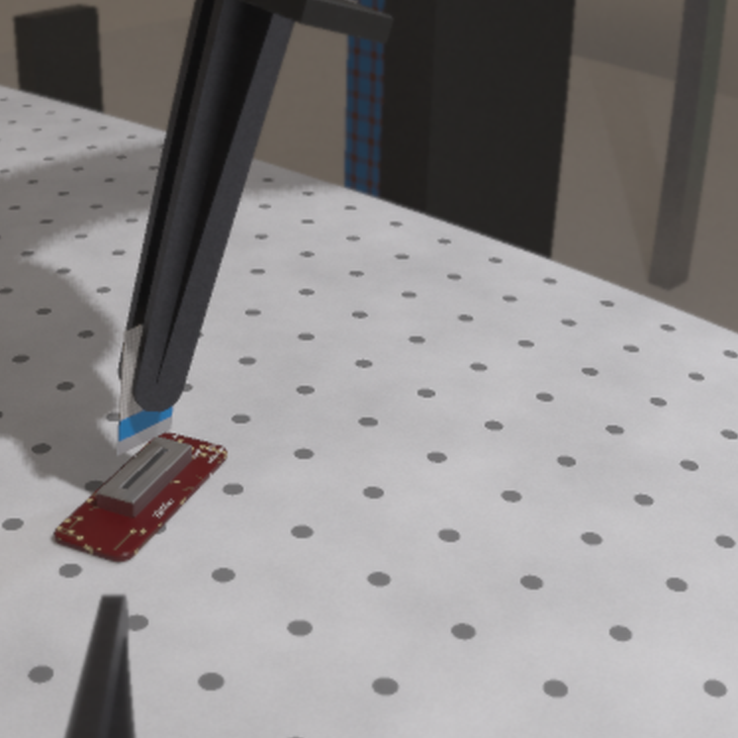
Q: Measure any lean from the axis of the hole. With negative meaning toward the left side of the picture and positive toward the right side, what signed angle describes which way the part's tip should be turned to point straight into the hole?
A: +6.6°
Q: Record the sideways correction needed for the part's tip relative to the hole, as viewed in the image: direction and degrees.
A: Right, 6.6°
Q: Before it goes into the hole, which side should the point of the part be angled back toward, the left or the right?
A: It should be angled back toward the right.
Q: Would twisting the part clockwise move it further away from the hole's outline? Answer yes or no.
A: Yes
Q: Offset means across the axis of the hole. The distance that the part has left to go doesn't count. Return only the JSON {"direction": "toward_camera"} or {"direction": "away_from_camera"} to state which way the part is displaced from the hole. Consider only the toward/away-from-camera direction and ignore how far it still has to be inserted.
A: {"direction": "away_from_camera"}
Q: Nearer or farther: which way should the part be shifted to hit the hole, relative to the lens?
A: Nearer
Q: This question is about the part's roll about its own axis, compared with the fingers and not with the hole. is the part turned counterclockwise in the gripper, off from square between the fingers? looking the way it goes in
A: yes
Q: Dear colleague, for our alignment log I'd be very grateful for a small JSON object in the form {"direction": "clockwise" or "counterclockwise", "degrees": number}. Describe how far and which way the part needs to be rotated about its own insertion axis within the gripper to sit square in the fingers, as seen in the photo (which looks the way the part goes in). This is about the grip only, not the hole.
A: {"direction": "clockwise", "degrees": 26.1}
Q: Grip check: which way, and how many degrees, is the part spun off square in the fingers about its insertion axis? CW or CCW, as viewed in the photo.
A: CCW 26.1°
